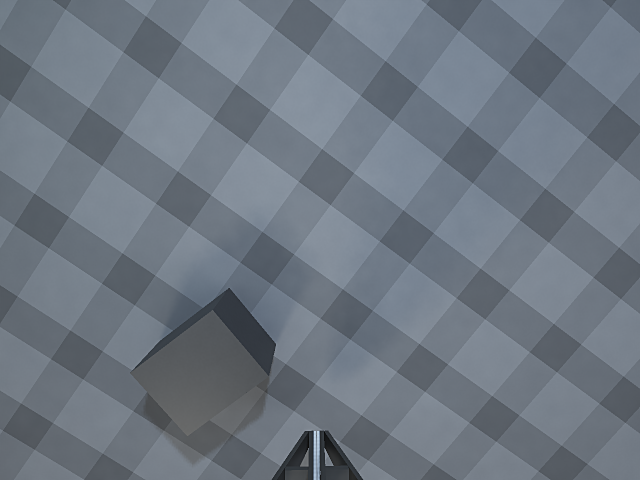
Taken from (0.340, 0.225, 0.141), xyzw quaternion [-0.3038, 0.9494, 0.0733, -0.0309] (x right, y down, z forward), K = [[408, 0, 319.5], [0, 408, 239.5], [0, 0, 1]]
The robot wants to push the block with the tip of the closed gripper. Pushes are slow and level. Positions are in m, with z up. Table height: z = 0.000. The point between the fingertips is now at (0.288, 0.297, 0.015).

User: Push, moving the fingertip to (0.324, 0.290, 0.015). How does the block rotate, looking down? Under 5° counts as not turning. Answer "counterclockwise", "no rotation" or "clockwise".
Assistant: counterclockwise
